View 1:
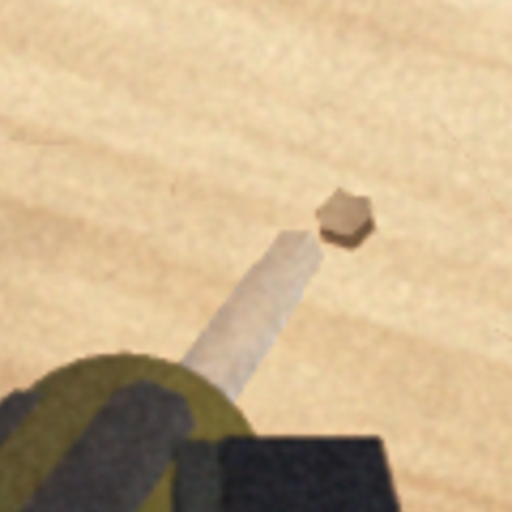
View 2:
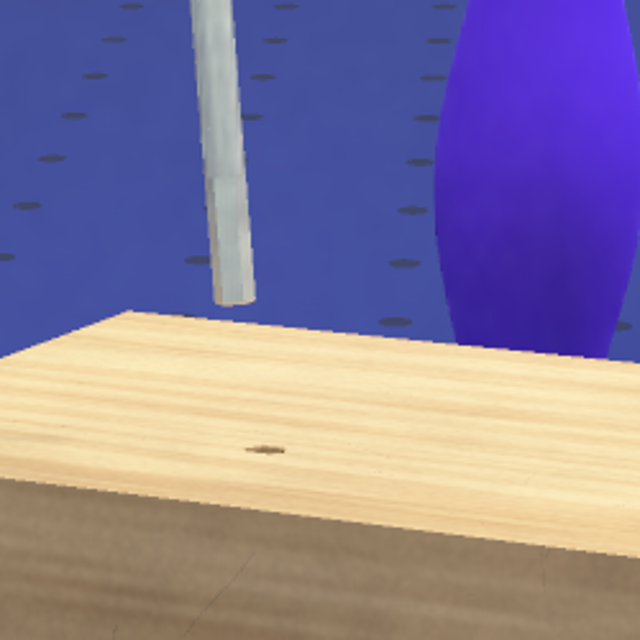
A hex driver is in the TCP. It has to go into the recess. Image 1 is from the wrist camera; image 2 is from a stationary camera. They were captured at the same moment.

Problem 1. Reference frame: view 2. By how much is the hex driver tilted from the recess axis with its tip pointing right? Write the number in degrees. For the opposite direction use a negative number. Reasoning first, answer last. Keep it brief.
Tip at (235, 303)
20 mm back along its center line: (214, 46)
If it were straight, that would be at (248, 46)
The difference has a component of 34.4 px left
At about 13.05 px/mm, that's 34.4 / 13.05 = 2.6 mm
Its tail end leans asin(2.6 / 20) = 7° that way, so its tip points right
Answer: 7
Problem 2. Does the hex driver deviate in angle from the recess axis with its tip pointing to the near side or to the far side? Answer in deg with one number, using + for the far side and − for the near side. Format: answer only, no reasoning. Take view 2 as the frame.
-3
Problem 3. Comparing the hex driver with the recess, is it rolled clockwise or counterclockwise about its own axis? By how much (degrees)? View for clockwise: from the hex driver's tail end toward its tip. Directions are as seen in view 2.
16 deg counterclockwise
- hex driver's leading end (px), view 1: (296, 255)
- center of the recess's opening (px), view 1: (345, 220)
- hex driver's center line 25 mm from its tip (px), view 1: (235, 341)
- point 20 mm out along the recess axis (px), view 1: (355, 298)
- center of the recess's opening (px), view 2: (265, 449)
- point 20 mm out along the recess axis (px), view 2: (279, 196)
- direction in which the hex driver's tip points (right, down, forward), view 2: [0.10, 0.98, 0.19]
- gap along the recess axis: 11.4 mm
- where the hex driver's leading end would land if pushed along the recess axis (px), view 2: (227, 445)
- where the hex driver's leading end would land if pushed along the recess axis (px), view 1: (292, 212)
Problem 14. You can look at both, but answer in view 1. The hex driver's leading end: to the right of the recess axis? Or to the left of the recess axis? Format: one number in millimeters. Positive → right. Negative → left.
-3.0
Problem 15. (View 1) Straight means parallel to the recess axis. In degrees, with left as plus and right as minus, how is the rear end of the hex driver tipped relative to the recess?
+8°
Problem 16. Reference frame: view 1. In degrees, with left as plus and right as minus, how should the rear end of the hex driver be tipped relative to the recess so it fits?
-8°
